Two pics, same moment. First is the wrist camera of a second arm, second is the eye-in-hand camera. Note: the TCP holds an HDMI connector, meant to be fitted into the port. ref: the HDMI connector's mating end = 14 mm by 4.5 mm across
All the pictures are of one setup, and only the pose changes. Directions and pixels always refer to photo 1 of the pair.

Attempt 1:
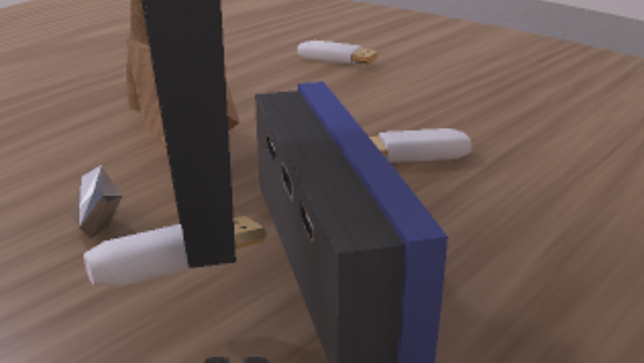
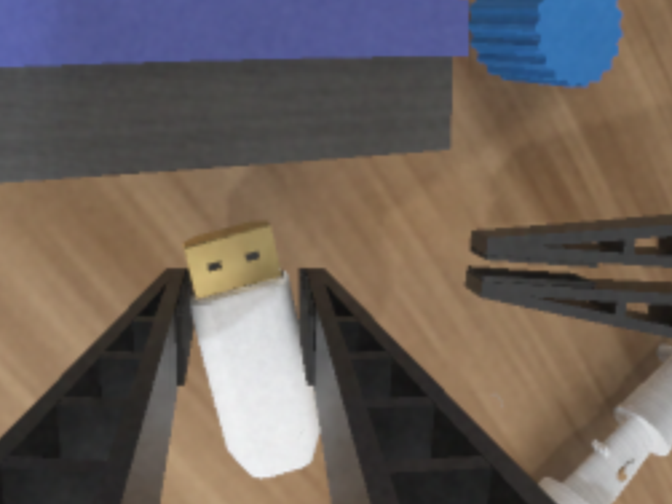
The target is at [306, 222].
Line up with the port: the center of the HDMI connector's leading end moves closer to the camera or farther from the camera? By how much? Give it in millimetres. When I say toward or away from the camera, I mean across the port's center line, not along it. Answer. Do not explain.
Closer, 6 mm
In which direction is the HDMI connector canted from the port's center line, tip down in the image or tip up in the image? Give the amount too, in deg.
Up, 6°
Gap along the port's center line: 12 mm

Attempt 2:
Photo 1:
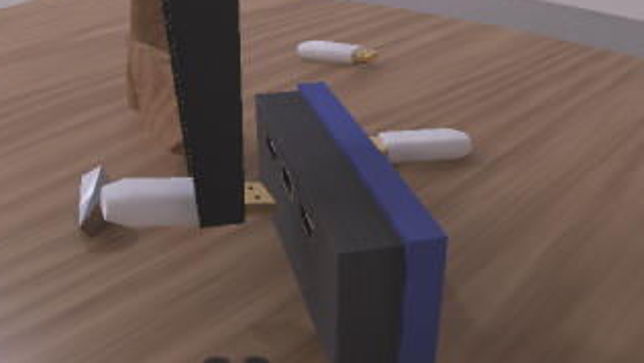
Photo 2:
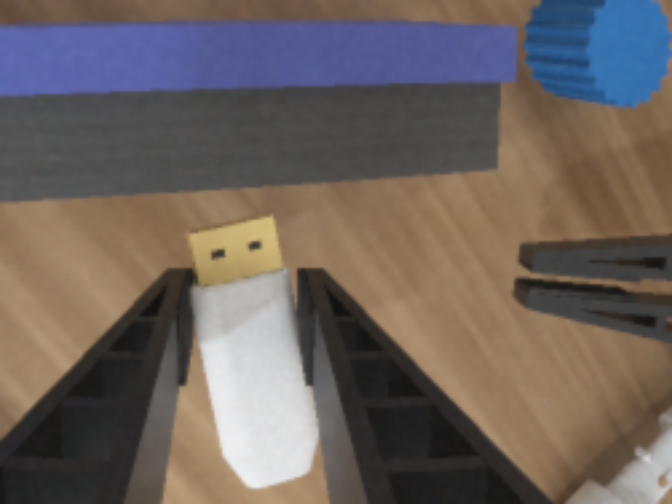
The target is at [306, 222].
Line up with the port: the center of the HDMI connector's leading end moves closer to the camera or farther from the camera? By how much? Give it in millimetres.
Closer, 14 mm
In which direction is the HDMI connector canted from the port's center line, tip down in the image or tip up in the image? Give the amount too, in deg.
Down, 5°
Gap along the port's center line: 7 mm

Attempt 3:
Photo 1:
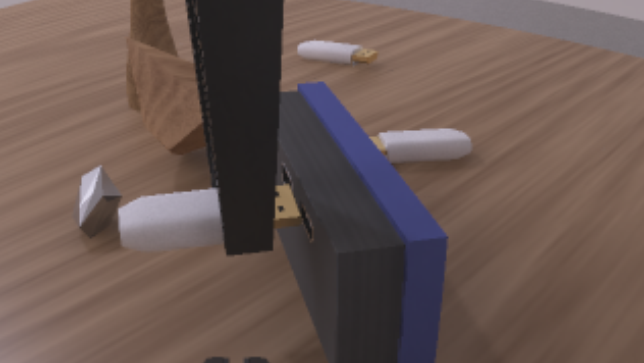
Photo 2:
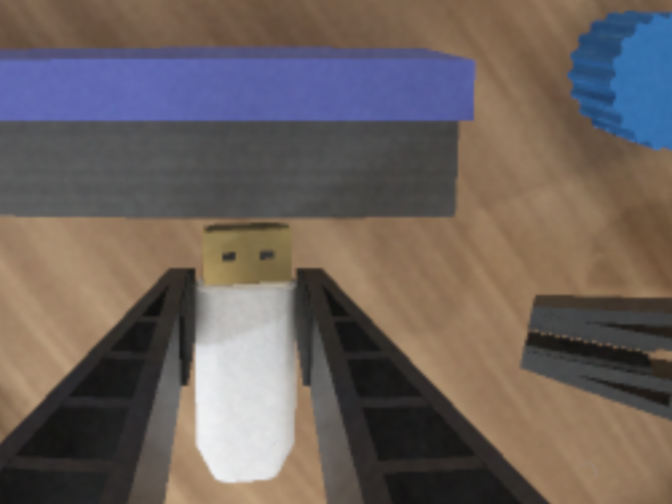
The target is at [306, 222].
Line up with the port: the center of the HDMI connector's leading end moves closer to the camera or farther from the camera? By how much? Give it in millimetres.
Closer, 1 mm
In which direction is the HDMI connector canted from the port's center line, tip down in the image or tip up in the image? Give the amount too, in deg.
0°
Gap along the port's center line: 2 mm
